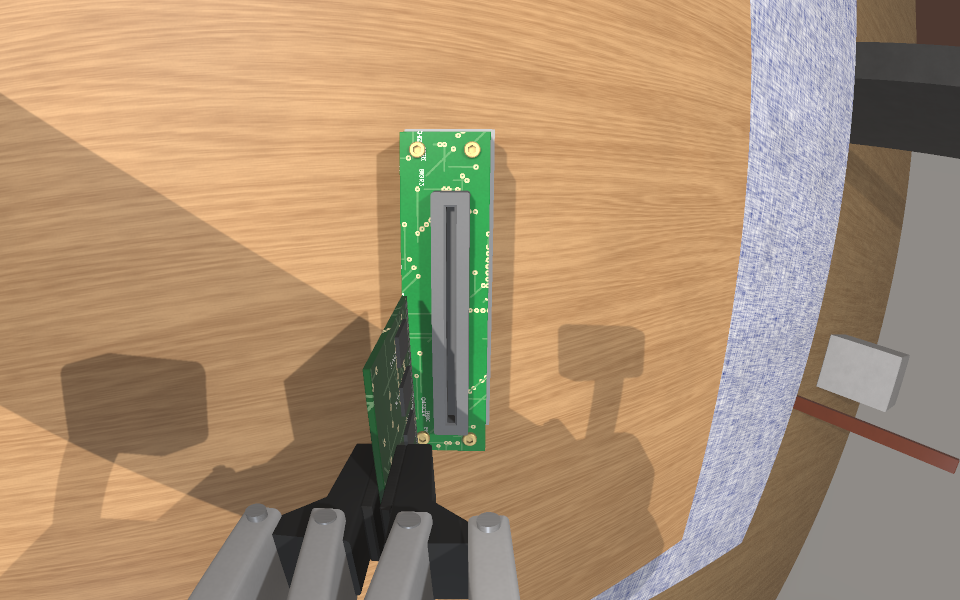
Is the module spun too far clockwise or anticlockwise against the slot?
anticlockwise
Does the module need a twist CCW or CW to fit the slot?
It needs a 2° twist CW.
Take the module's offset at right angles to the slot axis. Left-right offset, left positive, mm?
6 mm
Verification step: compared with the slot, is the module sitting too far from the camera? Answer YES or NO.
YES
